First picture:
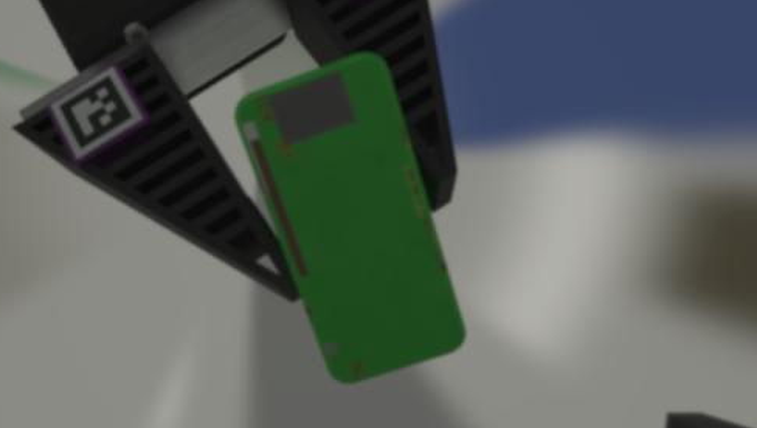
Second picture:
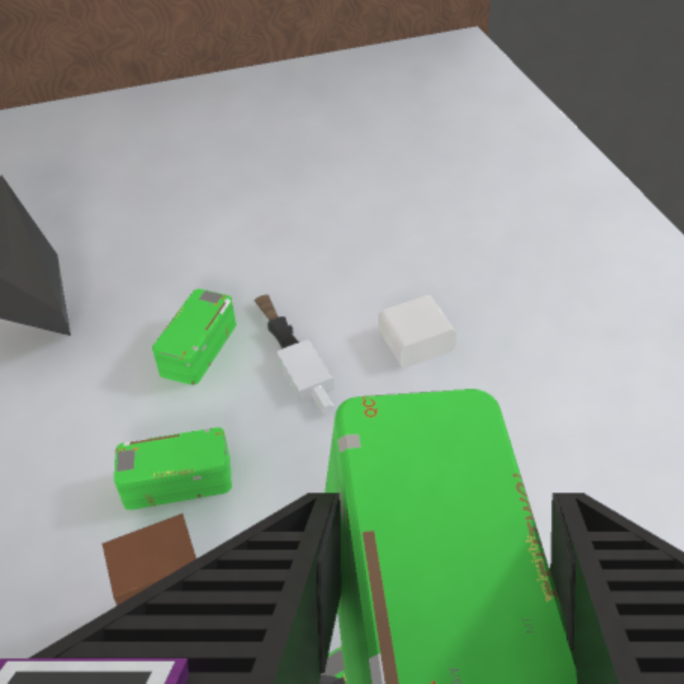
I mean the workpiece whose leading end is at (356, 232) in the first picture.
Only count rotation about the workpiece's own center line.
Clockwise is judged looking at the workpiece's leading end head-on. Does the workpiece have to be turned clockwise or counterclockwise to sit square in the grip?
counterclockwise

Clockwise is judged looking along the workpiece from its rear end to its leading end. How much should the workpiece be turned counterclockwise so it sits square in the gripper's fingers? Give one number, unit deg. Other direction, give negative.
-12

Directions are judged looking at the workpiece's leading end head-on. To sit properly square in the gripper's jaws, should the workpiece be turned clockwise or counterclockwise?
counterclockwise

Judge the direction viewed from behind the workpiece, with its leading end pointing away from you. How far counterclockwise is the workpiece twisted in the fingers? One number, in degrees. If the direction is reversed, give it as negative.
12
